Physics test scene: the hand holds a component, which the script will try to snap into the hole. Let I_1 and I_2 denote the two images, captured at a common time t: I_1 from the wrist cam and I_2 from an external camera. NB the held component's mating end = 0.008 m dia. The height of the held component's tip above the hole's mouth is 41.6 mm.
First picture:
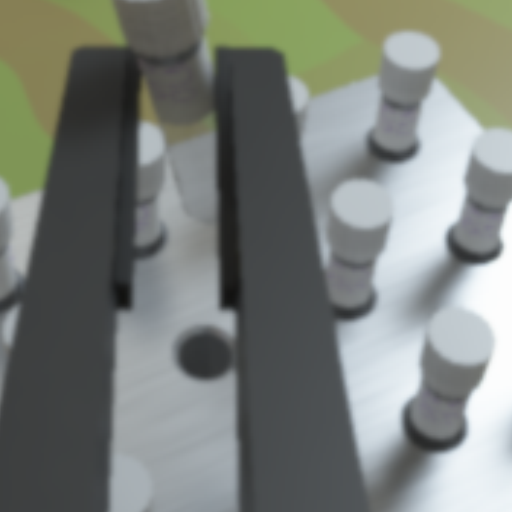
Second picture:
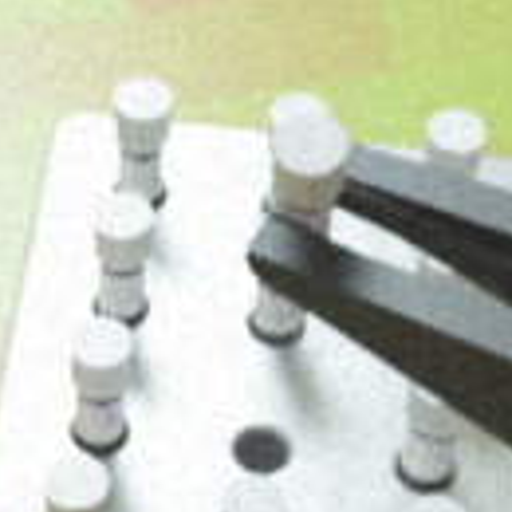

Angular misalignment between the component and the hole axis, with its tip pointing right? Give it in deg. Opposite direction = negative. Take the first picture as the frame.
11

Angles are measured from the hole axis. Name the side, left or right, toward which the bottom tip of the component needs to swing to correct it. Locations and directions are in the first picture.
left

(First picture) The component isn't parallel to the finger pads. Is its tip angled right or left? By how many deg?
11 degrees right

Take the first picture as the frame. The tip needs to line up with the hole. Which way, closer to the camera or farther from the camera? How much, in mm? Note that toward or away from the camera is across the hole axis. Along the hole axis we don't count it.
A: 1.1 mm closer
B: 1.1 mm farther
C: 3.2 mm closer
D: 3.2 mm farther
D

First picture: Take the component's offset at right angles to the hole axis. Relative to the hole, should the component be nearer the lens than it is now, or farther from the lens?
Farther

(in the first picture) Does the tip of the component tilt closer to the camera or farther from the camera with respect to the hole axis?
farther

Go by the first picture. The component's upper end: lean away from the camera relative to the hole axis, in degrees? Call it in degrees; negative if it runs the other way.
-4
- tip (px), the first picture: [211, 201]
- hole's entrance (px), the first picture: [205, 352]
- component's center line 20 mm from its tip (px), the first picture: [186, 105]
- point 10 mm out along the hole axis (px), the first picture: [206, 317]
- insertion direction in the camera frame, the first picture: [-0.03, 0.69, 0.72]
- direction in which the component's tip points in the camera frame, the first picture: [0.16, 0.63, 0.76]
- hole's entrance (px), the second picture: [261, 449]
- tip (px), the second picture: [297, 297]
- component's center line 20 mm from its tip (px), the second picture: [302, 230]
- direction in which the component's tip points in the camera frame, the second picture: [0.03, 0.43, 0.90]
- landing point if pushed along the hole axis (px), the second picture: [277, 458]
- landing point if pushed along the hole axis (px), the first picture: [204, 369]

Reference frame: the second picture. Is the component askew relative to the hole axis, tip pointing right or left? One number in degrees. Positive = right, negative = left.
1

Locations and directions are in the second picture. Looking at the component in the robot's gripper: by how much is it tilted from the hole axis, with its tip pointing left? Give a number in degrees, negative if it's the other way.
-1
